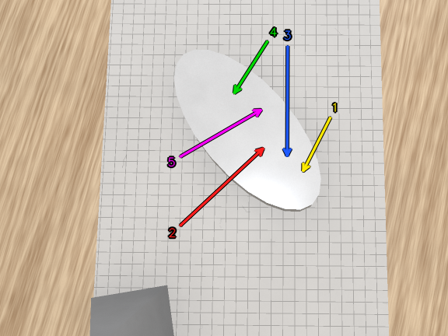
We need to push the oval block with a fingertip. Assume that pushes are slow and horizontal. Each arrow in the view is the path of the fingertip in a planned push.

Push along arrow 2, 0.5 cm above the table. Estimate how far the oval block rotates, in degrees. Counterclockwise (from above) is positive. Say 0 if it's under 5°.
25
